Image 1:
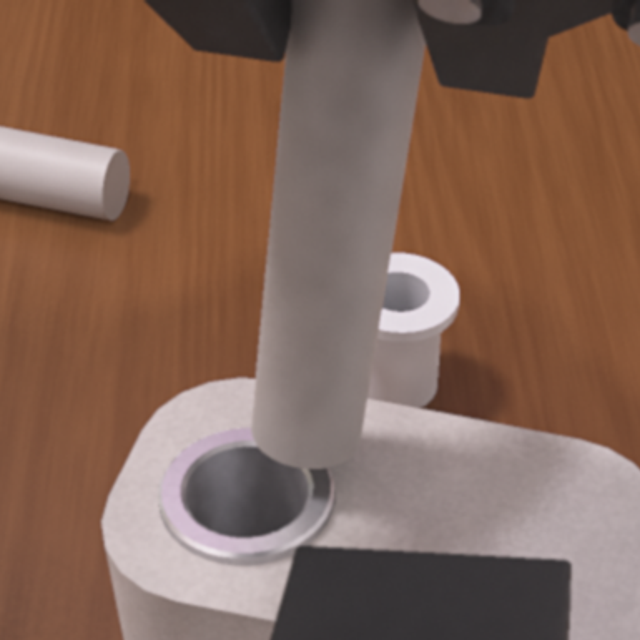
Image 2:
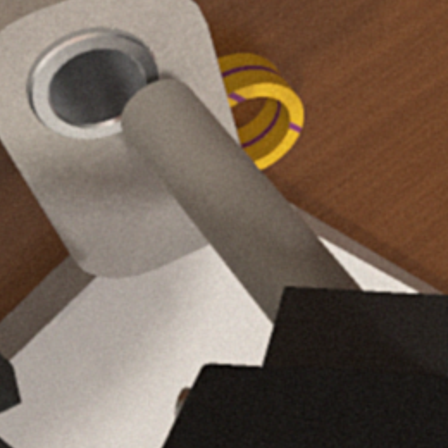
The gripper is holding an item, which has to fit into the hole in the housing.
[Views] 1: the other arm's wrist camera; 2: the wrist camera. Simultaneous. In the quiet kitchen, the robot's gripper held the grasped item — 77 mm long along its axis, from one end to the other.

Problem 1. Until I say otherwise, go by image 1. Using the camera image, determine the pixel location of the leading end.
(306, 432)
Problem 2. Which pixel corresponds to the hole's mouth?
(247, 487)
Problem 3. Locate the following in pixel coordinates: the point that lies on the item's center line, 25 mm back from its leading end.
(330, 247)
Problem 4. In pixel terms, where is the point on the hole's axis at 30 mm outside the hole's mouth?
(231, 283)
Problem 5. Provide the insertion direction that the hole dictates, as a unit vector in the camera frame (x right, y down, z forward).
[-0.10, 0.66, 0.74]
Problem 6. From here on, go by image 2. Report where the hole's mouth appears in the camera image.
(98, 89)
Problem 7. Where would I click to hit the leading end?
(158, 112)
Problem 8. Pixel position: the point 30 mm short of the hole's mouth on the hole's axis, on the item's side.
(172, 224)
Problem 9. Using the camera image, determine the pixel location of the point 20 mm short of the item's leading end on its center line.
(226, 195)
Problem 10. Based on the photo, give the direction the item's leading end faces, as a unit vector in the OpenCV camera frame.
[-0.62, -0.68, 0.39]
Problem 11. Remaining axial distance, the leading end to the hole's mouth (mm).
3.7 mm
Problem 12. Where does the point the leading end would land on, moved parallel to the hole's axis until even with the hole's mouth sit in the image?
(149, 97)
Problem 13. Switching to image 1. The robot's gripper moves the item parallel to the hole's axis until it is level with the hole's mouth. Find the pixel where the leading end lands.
(307, 454)
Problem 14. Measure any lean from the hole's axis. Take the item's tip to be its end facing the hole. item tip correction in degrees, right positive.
7
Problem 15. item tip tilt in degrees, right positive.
-7
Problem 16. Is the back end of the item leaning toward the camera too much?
No
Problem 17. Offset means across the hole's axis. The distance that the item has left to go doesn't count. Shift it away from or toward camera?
Toward
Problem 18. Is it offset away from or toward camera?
Away
